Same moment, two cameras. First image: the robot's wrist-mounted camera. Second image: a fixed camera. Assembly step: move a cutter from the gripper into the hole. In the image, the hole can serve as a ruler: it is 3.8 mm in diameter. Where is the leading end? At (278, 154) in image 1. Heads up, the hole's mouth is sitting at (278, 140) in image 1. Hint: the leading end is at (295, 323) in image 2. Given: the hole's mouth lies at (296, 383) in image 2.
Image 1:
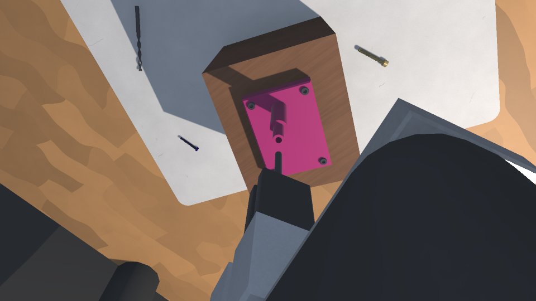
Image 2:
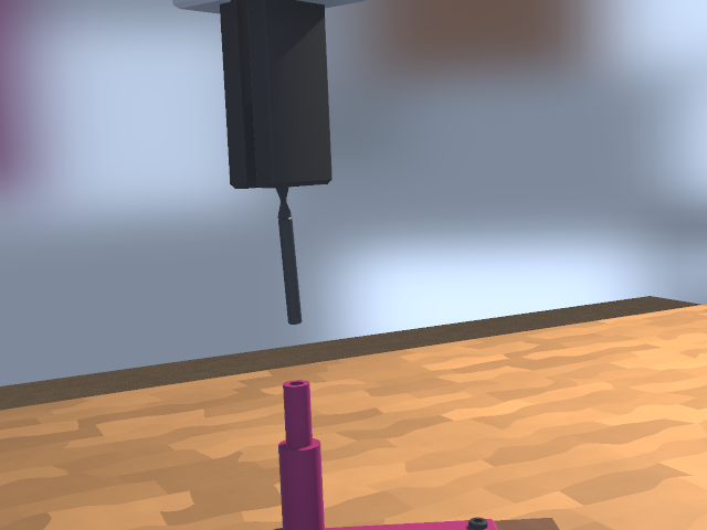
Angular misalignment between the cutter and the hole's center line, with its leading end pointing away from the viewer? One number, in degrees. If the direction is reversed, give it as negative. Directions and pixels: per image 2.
-1

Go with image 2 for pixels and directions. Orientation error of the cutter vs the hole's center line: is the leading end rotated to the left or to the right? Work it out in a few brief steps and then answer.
Leading end at (295, 323)
30 mm back along its center line: (283, 204)
If it were straight, that would be at (289, 204)
The difference has a component of 5.4 px to the left
At about 4.03 px/mm, that's 5.4 / 4.03 = 1.3 mm
Its back end leans asin(1.3 / 30) = 2° that way, so its leading end points to the right
Answer: right

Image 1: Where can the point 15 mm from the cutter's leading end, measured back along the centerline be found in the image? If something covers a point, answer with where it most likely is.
(278, 167)

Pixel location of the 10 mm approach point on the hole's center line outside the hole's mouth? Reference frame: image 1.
(278, 148)

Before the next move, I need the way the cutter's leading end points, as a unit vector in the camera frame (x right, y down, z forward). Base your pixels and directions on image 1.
[0.04, -0.43, 0.90]

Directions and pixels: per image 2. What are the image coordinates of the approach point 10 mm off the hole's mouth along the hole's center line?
(294, 344)

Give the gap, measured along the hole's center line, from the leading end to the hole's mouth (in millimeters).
15.5 mm

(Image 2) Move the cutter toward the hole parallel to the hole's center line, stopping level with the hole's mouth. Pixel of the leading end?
(298, 383)

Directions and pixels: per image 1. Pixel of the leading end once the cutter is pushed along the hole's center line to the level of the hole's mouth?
(278, 140)

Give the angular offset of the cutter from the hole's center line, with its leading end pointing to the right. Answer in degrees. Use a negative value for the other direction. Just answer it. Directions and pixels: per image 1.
0
